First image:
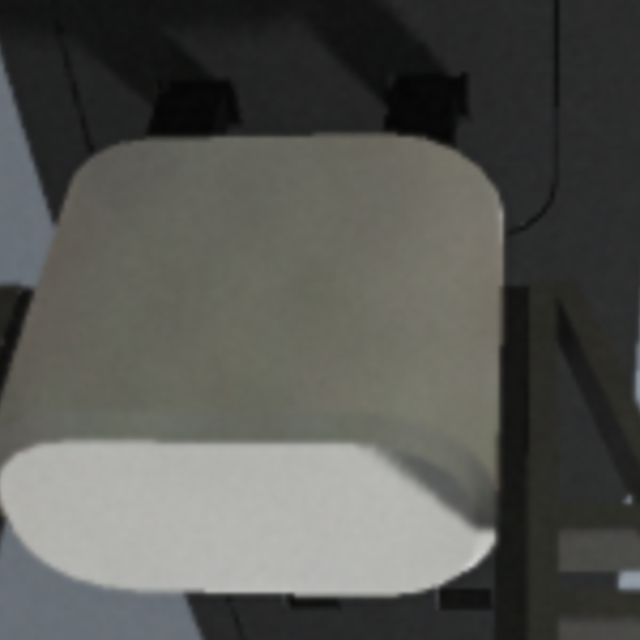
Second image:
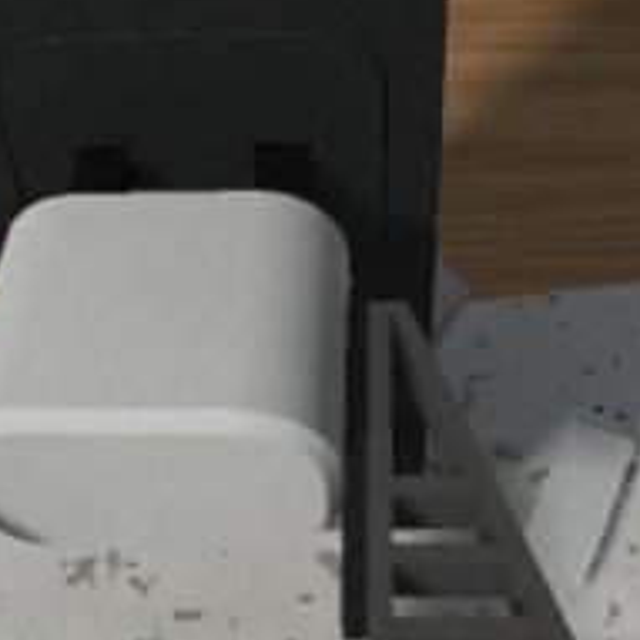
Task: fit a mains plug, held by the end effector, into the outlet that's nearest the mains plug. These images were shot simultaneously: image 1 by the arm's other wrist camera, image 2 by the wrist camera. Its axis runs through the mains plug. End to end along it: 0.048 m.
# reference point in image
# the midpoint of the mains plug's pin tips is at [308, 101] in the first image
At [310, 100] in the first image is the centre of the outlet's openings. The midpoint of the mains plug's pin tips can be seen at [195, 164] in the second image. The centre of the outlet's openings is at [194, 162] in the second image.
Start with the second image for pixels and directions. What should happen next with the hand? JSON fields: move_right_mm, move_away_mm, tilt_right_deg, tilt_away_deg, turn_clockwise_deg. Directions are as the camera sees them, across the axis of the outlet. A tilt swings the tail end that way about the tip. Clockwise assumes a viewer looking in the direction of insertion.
{"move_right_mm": -0.2, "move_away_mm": 0.0, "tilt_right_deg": -1, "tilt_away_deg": 0, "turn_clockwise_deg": 0}
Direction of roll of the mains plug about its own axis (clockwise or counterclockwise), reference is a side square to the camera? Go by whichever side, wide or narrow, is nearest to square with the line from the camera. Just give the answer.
Counterclockwise
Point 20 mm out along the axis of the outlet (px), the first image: [285, 247]
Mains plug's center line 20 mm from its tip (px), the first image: [280, 249]
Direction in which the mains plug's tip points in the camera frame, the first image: [0.00, -0.75, 0.66]
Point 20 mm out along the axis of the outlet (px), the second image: [170, 278]
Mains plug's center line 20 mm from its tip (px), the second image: [173, 281]
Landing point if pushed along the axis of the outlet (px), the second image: [196, 163]
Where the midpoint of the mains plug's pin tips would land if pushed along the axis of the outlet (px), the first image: [308, 99]
